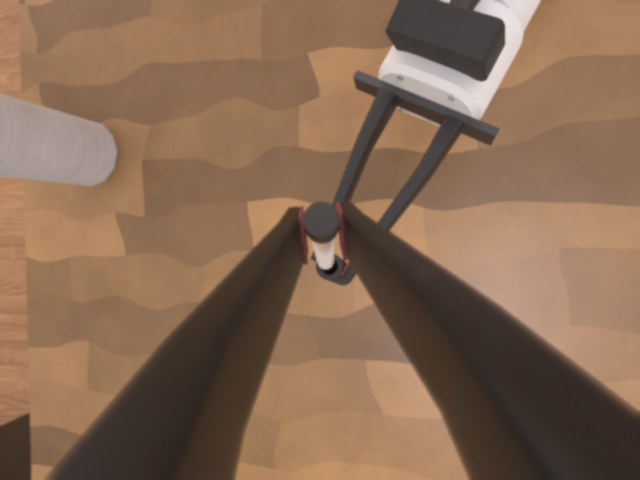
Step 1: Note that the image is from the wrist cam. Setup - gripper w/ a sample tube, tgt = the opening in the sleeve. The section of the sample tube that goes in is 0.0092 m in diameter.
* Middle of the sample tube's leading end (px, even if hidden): (325, 261)
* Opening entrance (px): (329, 266)
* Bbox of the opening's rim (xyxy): [320, 257, 337, 274]
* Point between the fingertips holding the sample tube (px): (321, 225)
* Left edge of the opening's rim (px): (320, 266)
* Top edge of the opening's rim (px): (329, 257)
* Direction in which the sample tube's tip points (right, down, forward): [0.01, 0.19, 0.98]
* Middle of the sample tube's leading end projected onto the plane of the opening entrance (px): (332, 265)
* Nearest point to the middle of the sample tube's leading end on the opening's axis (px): (321, 262)

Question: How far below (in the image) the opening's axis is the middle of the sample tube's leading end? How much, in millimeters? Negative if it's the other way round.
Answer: -0.5

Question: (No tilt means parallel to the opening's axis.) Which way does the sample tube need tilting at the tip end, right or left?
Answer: Right

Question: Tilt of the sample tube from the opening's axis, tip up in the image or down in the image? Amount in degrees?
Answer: Down, 0.2°
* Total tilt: 10.3°
